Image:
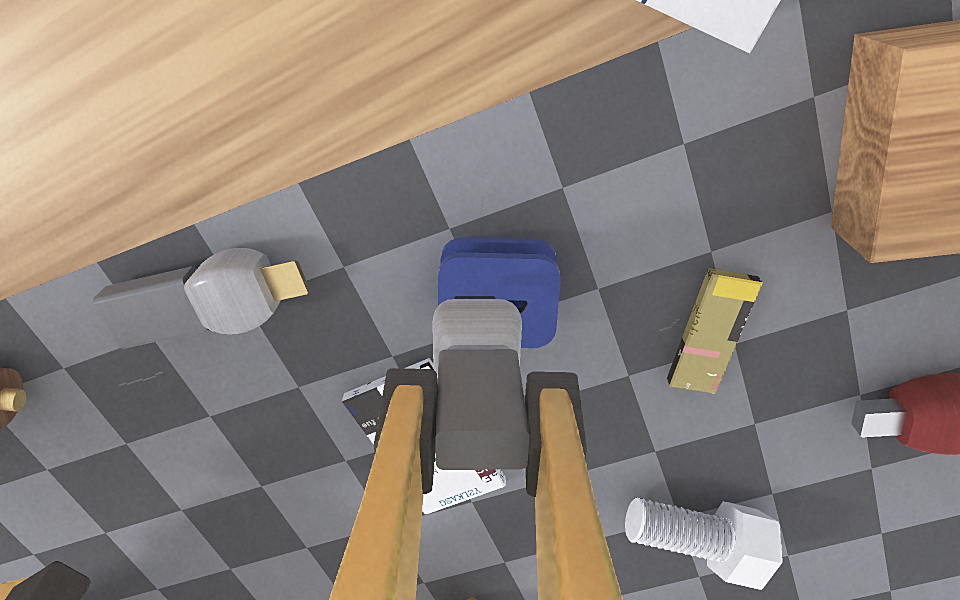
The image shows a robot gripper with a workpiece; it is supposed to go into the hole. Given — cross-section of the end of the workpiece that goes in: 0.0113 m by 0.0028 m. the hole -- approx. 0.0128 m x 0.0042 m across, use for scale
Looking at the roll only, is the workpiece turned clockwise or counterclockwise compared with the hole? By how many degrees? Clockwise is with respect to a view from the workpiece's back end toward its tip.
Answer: 0 deg
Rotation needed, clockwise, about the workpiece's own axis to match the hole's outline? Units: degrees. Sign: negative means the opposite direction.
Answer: 0
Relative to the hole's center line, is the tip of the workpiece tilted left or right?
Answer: Left
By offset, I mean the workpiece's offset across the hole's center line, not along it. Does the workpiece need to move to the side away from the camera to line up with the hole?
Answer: Yes
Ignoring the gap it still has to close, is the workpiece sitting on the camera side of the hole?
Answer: Yes
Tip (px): (474, 300)
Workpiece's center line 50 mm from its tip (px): (480, 413)
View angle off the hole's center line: 30 deg
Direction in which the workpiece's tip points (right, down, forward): [-0.03, -0.49, 0.87]
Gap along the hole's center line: 8.7 mm
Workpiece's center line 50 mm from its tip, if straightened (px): (469, 413)
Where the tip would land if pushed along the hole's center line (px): (475, 285)
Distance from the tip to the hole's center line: 11.2 mm
